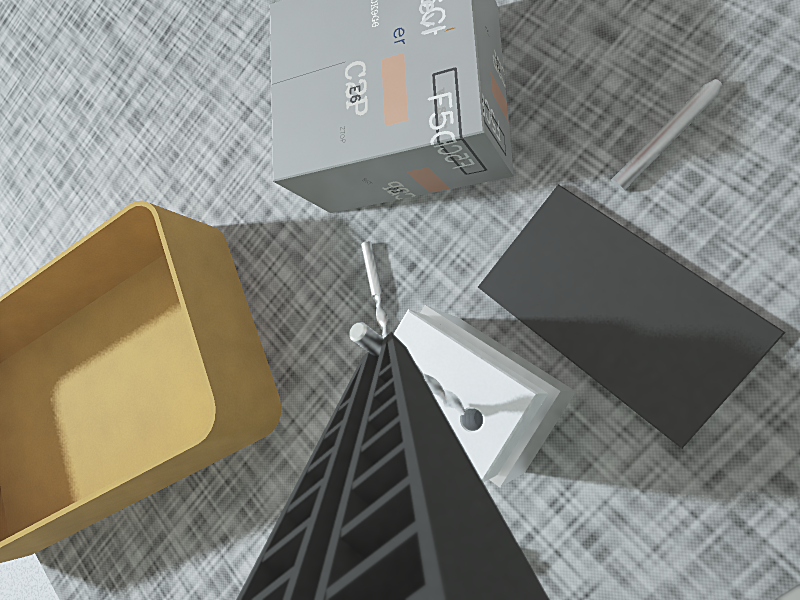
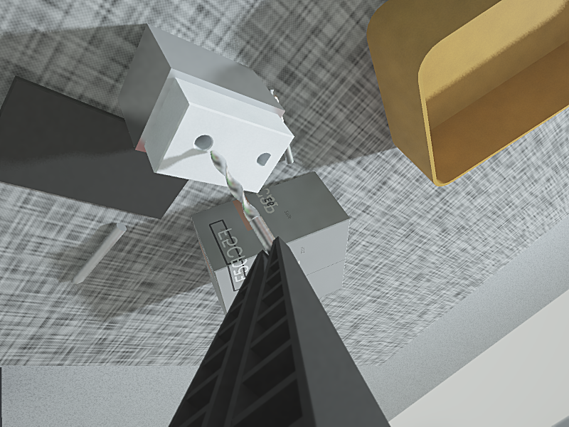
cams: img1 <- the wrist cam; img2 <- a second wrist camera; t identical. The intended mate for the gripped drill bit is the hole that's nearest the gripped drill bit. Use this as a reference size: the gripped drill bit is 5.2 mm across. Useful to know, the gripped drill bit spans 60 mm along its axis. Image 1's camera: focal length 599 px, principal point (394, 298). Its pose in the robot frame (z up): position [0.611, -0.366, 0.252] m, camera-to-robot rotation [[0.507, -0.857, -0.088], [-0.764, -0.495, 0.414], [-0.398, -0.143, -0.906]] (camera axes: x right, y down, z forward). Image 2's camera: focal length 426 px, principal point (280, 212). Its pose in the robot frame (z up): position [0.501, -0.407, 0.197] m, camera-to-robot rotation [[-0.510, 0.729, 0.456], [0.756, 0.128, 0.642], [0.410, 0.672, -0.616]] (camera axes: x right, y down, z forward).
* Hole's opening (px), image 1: (472, 419)
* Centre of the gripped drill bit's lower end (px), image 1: (460, 408)
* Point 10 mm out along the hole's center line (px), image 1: (462, 421)
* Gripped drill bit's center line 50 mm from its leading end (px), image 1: (377, 346)
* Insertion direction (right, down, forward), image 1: [0.40, 0.14, 0.91]
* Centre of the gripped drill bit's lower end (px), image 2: (213, 152)
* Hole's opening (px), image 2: (203, 143)
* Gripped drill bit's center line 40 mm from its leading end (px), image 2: (264, 234)
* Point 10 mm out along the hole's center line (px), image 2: (211, 158)
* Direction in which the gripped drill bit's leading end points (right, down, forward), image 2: [-0.52, -0.81, 0.28]
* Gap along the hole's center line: 3 mm
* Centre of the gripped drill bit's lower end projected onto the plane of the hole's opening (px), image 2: (211, 148)
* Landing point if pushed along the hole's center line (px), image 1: (463, 408)
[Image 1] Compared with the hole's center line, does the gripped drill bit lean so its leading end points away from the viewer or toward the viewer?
Toward
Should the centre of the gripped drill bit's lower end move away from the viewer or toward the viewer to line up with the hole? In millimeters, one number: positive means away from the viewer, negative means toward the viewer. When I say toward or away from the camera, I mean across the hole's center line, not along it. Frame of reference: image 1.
-3
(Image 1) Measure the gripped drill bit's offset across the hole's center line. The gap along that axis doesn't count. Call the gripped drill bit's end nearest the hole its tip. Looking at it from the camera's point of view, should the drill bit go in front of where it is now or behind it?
front
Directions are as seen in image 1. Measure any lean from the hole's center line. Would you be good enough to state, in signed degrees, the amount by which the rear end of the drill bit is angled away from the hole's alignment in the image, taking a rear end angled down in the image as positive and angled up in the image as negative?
-21°
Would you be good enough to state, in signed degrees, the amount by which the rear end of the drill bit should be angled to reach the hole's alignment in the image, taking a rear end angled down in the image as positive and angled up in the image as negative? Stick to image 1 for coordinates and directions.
+21°
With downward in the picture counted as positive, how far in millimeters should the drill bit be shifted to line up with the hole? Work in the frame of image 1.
+4 mm
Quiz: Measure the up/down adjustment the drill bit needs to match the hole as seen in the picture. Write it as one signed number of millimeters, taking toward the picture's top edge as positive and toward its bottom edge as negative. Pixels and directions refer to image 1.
-4 mm
